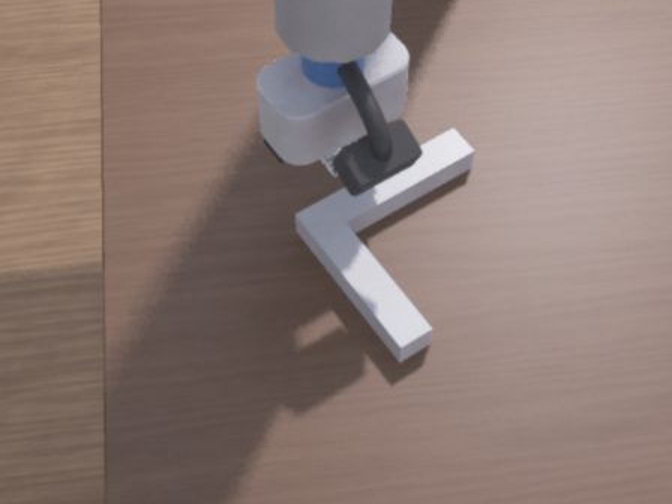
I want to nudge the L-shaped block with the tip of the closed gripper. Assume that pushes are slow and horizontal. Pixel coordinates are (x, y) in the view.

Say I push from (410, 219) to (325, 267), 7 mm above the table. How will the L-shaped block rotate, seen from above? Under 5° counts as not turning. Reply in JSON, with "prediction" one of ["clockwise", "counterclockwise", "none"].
{"prediction": "none"}
